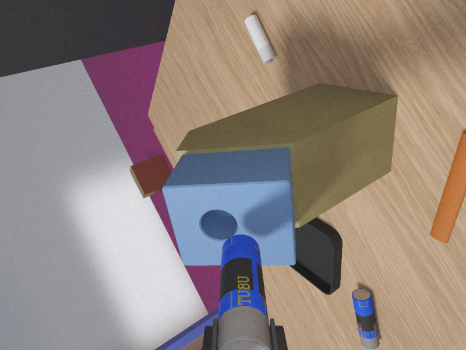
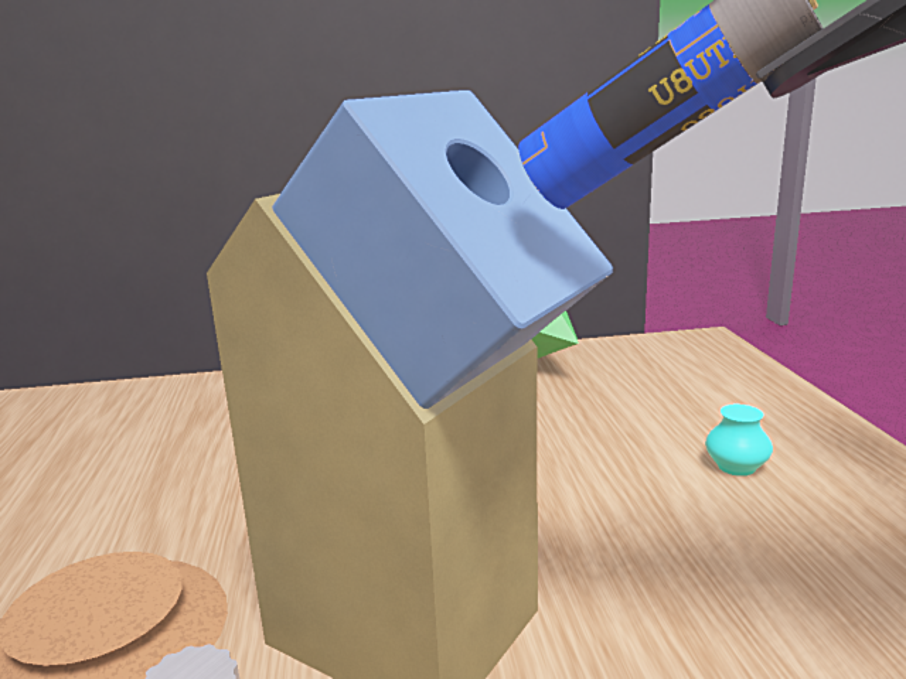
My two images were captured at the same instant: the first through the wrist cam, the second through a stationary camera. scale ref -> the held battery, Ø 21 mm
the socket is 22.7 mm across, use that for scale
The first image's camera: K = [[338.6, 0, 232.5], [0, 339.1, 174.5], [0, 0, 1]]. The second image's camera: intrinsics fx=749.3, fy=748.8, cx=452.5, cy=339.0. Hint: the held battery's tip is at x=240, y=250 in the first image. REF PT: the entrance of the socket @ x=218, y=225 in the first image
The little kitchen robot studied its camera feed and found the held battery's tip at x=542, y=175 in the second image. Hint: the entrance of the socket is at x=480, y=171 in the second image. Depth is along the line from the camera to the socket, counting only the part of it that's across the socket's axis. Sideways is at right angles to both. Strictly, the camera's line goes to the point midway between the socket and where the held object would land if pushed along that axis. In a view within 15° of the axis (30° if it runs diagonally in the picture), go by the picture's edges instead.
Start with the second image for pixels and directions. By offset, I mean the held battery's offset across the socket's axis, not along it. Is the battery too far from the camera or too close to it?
Too close to the camera, by 8 mm.
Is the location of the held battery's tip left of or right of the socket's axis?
right
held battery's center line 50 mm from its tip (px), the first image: x=243, y=319
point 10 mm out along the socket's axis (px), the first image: x=215, y=236
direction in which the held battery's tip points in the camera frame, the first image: [0.00, -0.37, 0.93]
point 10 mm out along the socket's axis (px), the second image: x=502, y=147
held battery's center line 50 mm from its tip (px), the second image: x=717, y=55
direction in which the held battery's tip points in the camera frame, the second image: [-0.73, 0.43, 0.52]
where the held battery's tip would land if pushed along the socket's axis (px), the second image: x=504, y=214
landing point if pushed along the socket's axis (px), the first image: x=244, y=231
